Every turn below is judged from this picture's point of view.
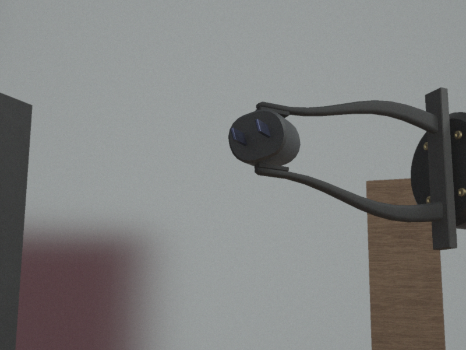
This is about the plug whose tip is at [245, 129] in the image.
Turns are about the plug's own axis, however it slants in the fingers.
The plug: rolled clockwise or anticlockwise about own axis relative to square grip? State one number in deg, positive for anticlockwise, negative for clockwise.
14.1
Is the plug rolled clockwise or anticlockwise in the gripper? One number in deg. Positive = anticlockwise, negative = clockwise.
14.1
